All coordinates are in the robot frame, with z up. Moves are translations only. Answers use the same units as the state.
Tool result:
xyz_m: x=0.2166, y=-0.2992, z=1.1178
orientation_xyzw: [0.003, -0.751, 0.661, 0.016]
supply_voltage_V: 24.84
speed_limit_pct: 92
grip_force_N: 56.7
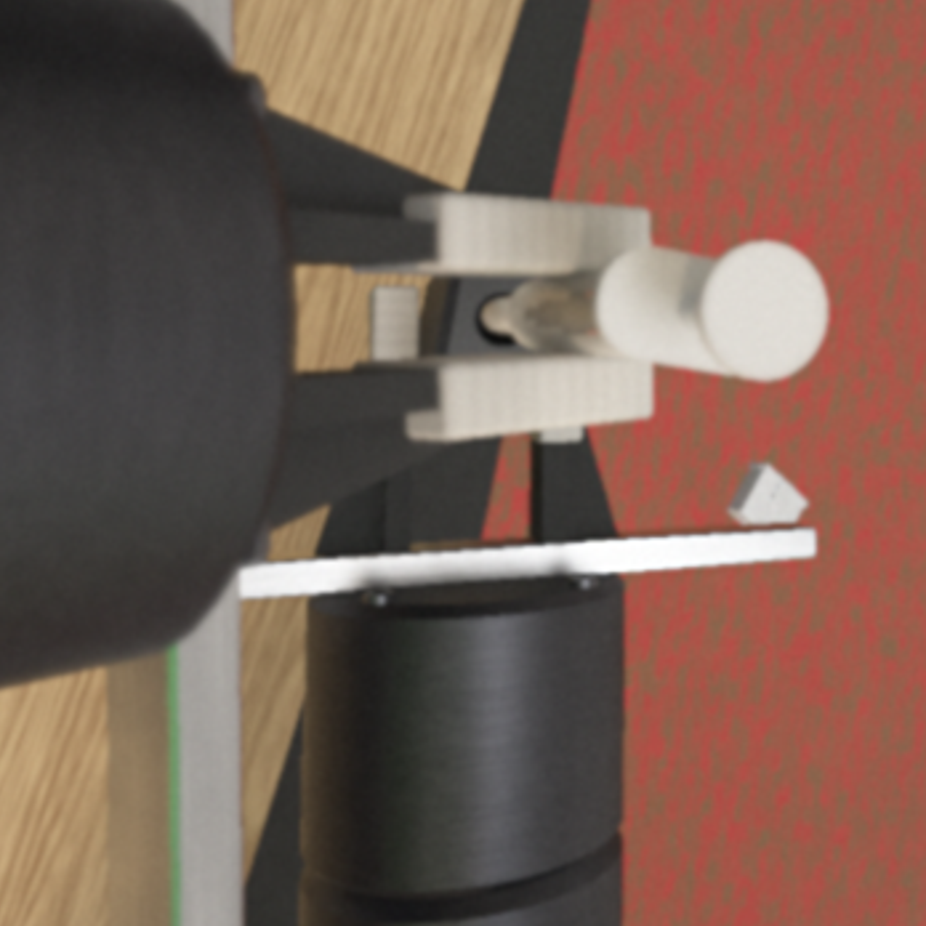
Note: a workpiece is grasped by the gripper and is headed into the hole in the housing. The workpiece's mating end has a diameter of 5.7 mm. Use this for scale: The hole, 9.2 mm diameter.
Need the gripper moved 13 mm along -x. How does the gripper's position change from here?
x=-0.0130, y=0.0000, z=0.0000
